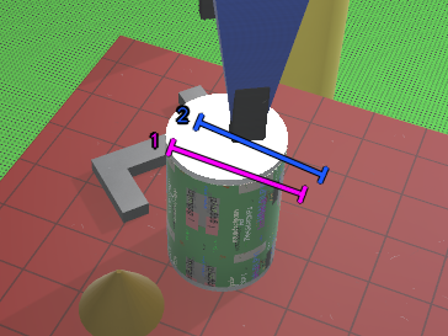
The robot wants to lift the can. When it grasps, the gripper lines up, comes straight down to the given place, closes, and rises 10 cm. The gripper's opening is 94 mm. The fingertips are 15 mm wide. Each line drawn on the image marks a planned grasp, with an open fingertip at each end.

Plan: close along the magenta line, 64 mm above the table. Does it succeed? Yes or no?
Yes
